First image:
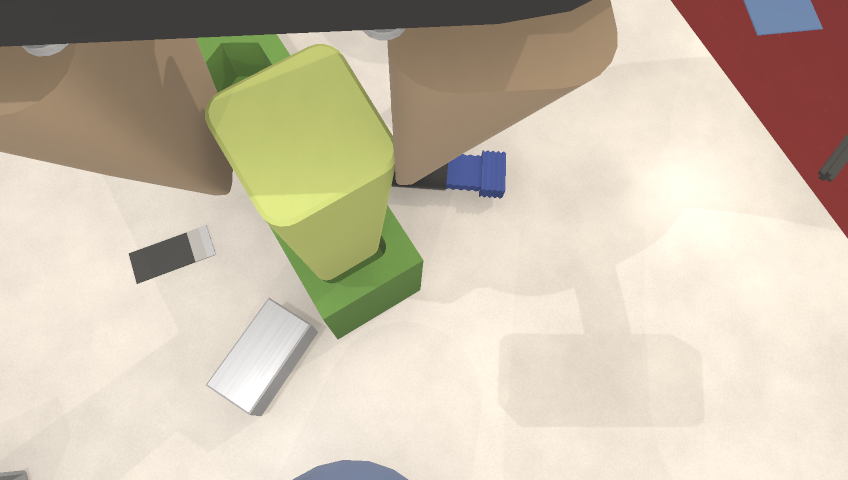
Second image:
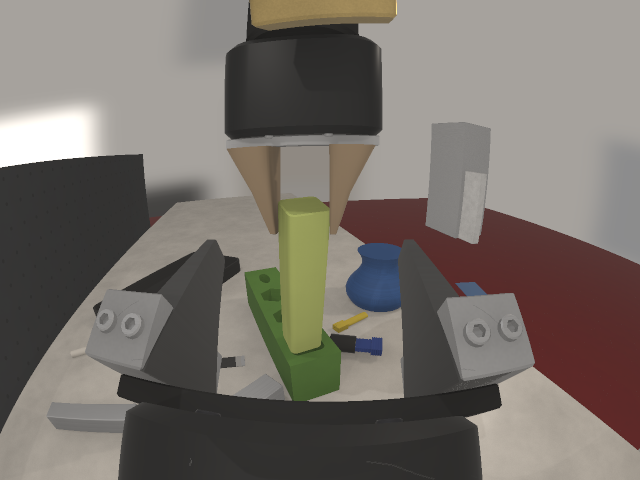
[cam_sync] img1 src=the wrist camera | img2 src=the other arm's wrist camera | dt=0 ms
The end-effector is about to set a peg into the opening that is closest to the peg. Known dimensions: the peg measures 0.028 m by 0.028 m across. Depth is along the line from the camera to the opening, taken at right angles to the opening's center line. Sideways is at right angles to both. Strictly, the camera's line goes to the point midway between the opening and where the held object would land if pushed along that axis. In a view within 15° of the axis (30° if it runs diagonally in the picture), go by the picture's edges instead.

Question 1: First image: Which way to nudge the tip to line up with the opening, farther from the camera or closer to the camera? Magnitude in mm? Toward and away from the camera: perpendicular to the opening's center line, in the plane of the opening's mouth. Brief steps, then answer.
The first image: tip at (335, 237), opening at (341, 239)
The second image: tip at (301, 339), opening at (304, 342)
Let g be the gap along the axis, d the offset away from the first image's camera, and s the offset to the right in the first image
s ≈ -2.0 mm
In the first image it looks 1.8 mm out along the axis: 0.34 g + 0.94 d + 0.01 s = 1.8
In the second image it looks 2.6 mm out along the axis: 0.78 g + 0.62 d + 0.09 s = 2.6
Solving: g = 2.8 mm, d = 0.9 mm
So: 0.9 mm closer
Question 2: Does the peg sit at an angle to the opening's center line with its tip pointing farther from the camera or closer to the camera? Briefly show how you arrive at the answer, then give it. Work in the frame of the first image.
Tip at (335, 237)
50 mm back along its center line: (327, 212)
If it were straight, that would be at (316, 185)
The difference has a component of 28.4 px closer to the camera
At about 2.92 px/mm, that's 28.4 / 2.92 = 9.7 mm
Its rear end leans asin(9.7 / 50) = 11° that way, so its tip points farther from the camera
So: farther
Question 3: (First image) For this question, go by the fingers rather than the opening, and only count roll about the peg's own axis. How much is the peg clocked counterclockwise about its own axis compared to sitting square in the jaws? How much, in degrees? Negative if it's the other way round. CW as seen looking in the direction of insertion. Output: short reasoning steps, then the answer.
Across its tip, its midline runs from (306, 253) to (363, 220)
Square in the fingers, that would run from (301, 238) to (368, 235)
So it's rolled about 28° counterclockwise
So: 28
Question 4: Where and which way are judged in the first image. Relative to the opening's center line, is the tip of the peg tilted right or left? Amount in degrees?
1 degree left
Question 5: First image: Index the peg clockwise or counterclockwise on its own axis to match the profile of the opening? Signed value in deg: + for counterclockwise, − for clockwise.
0
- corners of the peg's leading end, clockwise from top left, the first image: (289, 225), (347, 193), (380, 248), (323, 282)
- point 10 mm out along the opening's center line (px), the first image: (338, 231)
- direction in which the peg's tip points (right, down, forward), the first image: [-0.10, 0.15, 0.98]
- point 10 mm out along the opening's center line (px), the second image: (303, 333)
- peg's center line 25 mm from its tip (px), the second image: (301, 319)
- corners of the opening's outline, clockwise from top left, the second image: (283, 336), (313, 329), (326, 347), (294, 356)
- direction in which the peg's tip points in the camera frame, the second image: [-0.06, 0.87, 0.49]
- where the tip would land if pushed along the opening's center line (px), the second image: (301, 342)
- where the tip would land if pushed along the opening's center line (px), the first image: (336, 239)
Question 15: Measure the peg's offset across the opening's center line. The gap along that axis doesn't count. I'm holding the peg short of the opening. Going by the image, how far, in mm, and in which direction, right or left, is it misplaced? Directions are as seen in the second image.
2.1 mm, left
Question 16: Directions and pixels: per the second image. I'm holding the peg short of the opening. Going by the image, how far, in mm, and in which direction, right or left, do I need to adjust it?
2.1 mm, right
